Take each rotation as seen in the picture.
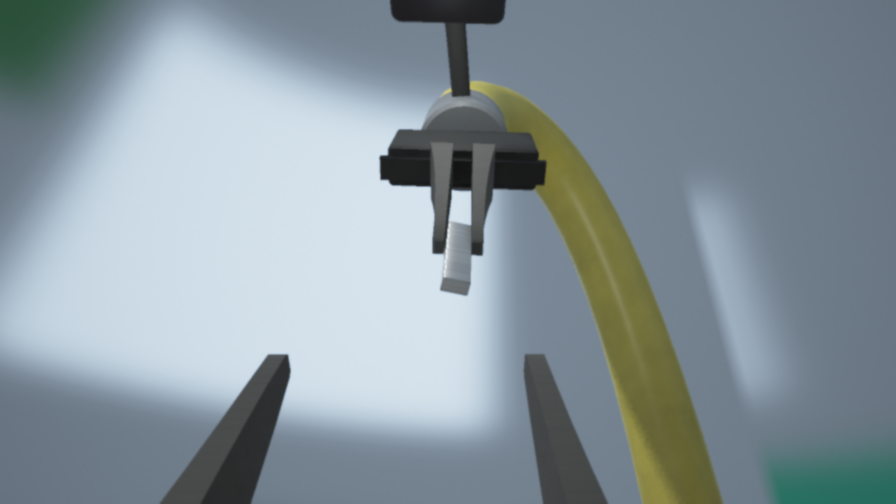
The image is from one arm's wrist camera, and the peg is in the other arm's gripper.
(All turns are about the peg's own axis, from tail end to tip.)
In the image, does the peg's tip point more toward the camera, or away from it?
toward
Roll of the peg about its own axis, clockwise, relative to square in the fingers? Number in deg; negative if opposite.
11.1
